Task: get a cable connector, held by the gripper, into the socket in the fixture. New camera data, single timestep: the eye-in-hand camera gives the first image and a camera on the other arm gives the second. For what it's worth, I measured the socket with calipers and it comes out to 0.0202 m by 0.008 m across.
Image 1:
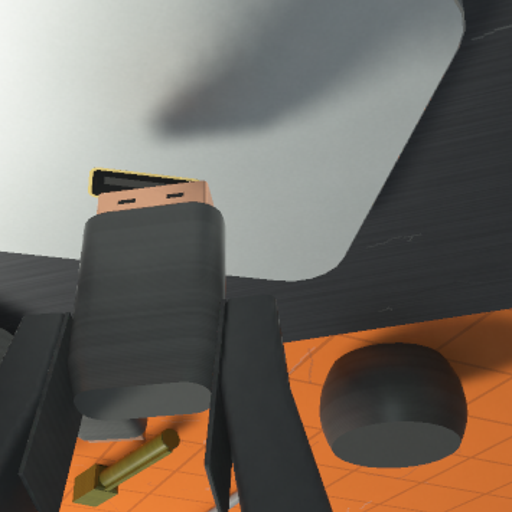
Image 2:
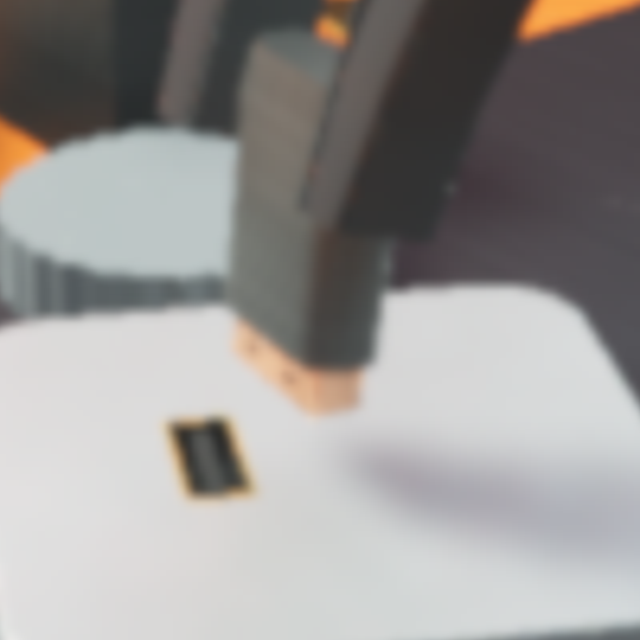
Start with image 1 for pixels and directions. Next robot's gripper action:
Tilt the cable connector's back end 5 deg away from the viewer, pivoting on its tip. Twist it 21 deg clockwise, as seen from its back end. Move the cable connector 2.3 mm to the left and 10.1 mm away from the viewer. Then guide it straight in.
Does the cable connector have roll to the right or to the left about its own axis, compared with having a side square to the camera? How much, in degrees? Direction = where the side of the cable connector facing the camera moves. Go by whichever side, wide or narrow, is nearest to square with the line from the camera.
16 deg left
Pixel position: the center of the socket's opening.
(144, 188)
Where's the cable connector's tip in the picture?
(156, 200)
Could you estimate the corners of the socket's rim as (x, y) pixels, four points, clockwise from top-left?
(93, 168), (199, 181), (193, 206), (91, 194)
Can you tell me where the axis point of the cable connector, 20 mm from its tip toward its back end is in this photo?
(150, 290)
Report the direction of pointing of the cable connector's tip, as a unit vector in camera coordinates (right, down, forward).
[0.02, -0.81, 0.58]
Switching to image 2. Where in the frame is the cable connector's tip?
(294, 380)
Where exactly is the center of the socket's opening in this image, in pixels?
(209, 457)
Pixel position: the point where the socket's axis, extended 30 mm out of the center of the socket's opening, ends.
(206, 231)
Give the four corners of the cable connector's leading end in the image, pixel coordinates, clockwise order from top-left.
(228, 352), (279, 343), (363, 410), (311, 420)
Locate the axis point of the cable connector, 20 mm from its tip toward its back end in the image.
(309, 227)
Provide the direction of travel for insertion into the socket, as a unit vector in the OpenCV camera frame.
[-0.01, 0.91, 0.42]
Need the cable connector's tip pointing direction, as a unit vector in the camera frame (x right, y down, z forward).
[-0.09, 0.91, 0.39]
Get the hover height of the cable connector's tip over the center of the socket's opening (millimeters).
10.4
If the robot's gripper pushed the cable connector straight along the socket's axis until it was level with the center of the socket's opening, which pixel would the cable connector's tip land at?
(294, 456)
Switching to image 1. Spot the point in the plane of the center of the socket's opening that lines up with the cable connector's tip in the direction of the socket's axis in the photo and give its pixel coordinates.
(159, 154)
